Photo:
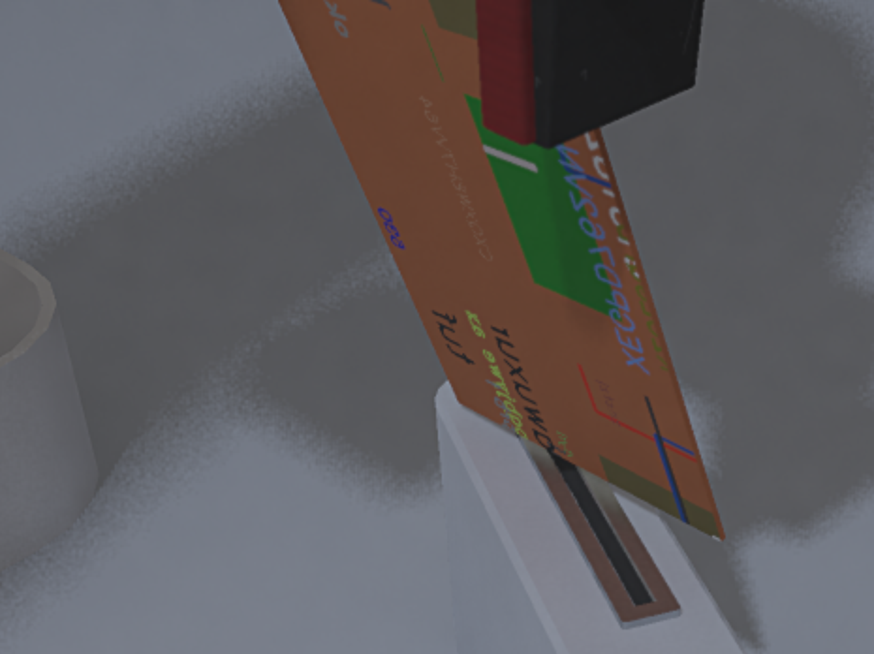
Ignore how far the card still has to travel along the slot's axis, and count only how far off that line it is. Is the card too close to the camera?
No.

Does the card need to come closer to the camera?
Yes.

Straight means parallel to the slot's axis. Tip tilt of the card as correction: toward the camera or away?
As correction, the tip should be tilted 9° toward the camera.

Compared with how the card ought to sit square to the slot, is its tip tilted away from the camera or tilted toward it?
Away from the camera

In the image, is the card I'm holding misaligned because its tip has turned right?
Yes

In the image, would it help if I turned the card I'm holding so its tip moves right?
No

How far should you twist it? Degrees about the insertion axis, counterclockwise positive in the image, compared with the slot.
-26

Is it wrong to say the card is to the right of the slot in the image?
No

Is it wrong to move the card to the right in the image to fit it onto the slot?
Yes

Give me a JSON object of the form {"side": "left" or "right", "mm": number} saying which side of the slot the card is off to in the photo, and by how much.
{"side": "right", "mm": 1.1}
